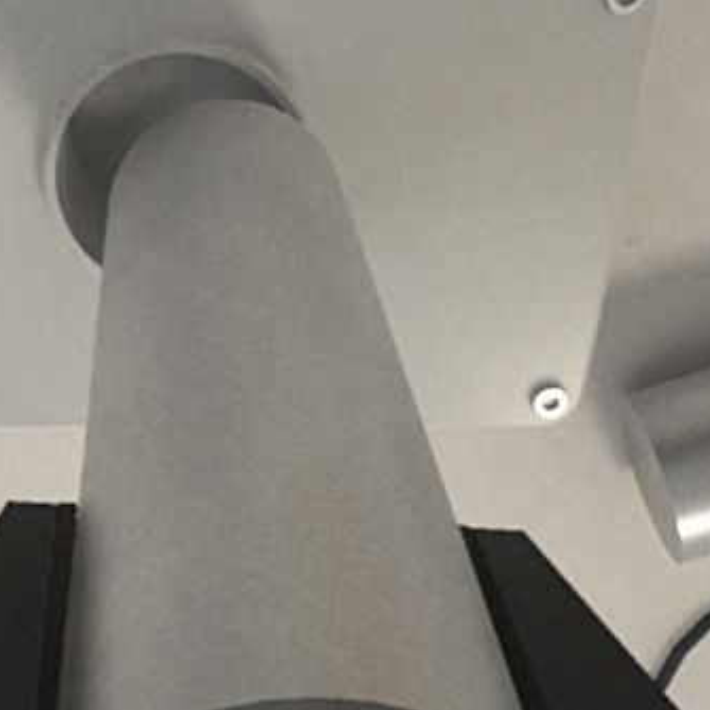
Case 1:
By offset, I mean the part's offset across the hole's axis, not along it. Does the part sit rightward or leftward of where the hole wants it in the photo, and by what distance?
Rightward, 5.7 mm
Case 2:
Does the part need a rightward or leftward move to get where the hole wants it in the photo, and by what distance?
Leftward, 5.7 mm
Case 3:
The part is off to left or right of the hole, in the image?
Right
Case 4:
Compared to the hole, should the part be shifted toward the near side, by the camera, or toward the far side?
Toward the near side, 2.6 mm.
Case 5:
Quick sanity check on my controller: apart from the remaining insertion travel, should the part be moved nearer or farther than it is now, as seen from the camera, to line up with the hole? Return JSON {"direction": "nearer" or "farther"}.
{"direction": "nearer"}
